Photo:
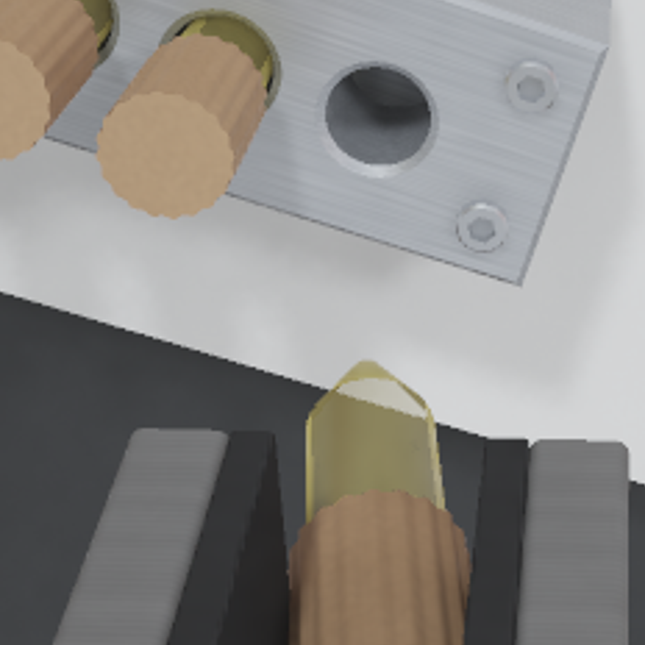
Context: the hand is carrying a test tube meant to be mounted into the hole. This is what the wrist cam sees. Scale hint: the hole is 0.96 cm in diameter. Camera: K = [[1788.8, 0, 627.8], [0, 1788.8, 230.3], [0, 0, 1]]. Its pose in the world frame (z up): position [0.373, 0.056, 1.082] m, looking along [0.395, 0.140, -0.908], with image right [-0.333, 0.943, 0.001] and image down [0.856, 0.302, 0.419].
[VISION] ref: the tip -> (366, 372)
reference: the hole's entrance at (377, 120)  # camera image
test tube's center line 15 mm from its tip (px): (374, 494)
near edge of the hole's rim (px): (391, 72)
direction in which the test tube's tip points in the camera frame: [-0.16, -0.46, 0.88]
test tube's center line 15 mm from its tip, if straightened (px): (335, 487)
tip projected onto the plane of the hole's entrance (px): (423, 161)
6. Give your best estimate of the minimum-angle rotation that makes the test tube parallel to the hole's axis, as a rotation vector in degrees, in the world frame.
[10, 1, 0]
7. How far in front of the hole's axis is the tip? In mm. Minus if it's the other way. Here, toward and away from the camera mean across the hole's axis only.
-3
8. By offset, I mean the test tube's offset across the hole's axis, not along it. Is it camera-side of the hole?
No.
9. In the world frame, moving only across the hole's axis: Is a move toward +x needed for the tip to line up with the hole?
no
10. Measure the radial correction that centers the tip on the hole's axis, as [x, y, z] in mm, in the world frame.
[-2.5, -5.1, 0.0]
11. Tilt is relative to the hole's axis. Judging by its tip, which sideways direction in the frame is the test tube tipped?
Left
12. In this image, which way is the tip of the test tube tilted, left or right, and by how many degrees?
Left, 10 degrees
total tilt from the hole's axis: 10 degrees
